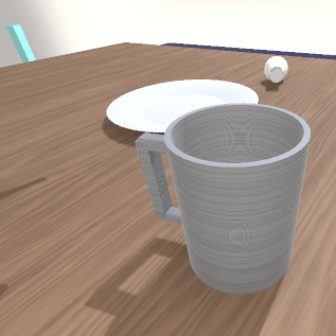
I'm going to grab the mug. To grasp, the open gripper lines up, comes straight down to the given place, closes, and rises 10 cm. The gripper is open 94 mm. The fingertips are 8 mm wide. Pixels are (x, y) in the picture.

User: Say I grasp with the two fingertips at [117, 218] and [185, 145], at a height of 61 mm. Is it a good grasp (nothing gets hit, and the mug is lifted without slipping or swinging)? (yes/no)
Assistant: yes
